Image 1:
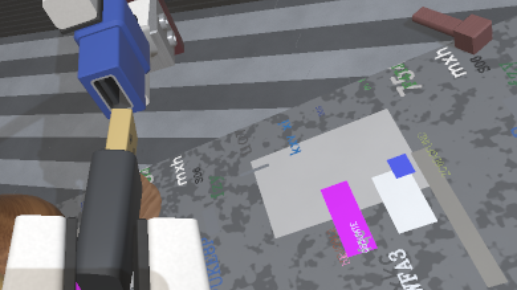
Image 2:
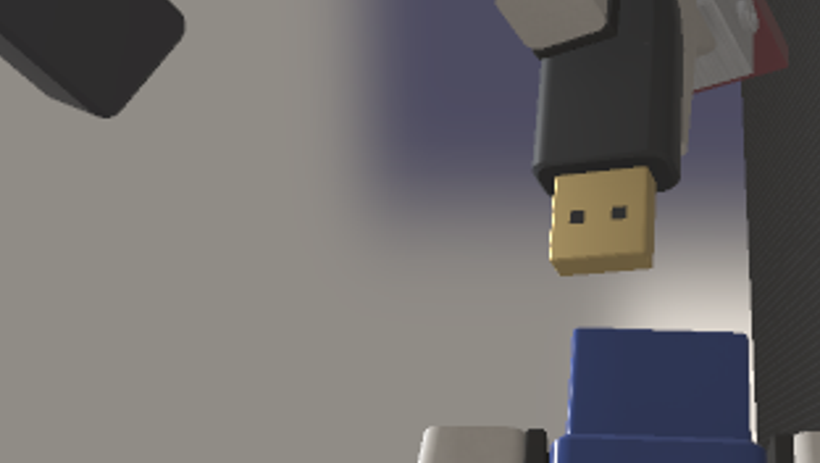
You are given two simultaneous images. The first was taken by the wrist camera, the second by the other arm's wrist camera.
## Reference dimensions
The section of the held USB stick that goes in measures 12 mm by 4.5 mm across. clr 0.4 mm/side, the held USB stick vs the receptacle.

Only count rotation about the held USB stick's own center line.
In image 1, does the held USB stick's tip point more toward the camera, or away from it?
Away
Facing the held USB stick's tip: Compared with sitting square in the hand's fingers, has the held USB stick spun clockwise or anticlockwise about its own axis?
Clockwise
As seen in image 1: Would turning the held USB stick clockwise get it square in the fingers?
Yes
